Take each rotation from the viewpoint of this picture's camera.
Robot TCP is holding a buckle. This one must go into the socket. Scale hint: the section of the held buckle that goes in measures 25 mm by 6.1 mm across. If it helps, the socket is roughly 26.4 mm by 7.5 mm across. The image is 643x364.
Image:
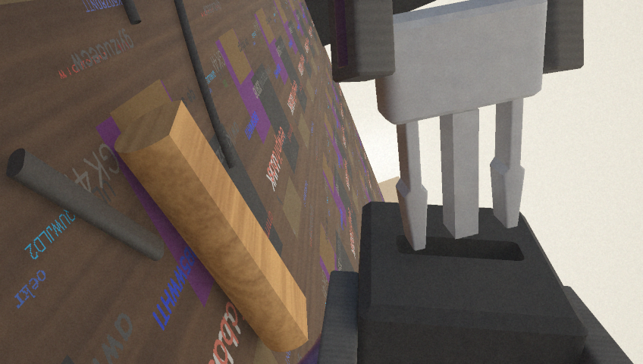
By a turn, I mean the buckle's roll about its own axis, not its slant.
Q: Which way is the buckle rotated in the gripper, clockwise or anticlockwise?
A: clockwise
